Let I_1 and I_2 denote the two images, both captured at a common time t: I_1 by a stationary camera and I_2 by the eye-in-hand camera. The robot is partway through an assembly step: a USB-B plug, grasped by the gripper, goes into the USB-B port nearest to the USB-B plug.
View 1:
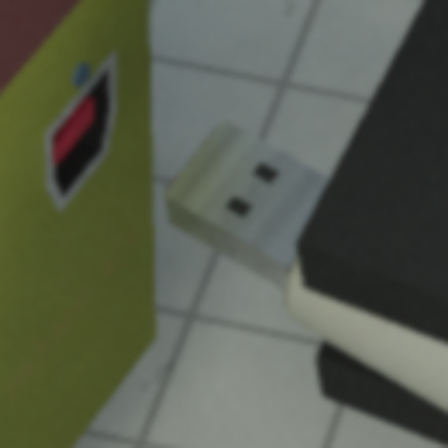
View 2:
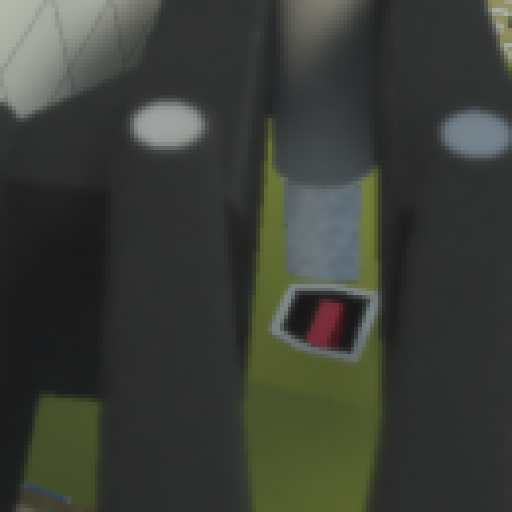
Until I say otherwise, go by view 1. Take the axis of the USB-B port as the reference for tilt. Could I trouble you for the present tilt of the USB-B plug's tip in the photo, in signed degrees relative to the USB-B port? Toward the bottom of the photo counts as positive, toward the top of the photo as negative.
-8°

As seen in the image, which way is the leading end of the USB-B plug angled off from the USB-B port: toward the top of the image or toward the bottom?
top

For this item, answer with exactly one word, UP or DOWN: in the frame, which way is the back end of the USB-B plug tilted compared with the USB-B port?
DOWN

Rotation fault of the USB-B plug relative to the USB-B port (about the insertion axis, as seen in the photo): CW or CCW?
CCW

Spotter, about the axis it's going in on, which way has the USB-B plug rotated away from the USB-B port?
Counterclockwise

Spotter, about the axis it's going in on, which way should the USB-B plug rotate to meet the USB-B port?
Clockwise

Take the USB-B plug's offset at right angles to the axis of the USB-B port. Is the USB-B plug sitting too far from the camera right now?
Yes

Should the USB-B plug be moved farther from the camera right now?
No
